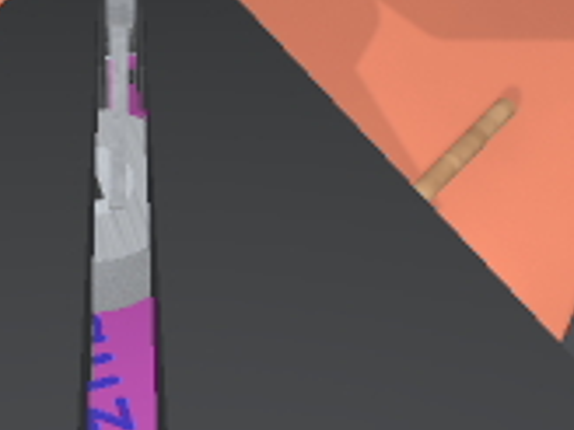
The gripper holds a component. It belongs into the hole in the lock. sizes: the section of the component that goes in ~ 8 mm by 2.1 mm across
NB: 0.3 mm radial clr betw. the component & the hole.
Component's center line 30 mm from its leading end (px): [119, 24]

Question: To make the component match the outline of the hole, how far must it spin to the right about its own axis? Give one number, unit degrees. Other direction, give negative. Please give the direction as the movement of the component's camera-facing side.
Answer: +16

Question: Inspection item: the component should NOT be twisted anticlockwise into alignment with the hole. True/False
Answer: False
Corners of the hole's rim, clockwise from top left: [73, 161], [90, 158], [104, 199], [87, 203]
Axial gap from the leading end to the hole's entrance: 1.11 cm
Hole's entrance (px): [89, 180]
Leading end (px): [117, 204]
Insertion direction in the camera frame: [0.03, 0.75, 0.67]
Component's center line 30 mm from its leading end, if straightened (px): [115, 51]
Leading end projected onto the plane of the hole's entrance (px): [117, 252]

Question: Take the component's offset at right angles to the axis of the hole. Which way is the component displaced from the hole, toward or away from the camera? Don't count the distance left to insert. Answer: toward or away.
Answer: toward

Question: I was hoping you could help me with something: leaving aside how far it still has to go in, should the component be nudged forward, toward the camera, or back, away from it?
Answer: back
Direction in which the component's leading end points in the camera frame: [0.01, 0.85, 0.52]
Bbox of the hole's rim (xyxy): [73, 158, 104, 203]

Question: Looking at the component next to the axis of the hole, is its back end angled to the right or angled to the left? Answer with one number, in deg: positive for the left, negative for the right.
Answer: -1

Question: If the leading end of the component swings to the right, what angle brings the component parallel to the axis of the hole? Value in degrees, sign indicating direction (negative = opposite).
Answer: +1

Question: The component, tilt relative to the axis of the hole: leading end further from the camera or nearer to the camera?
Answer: Nearer
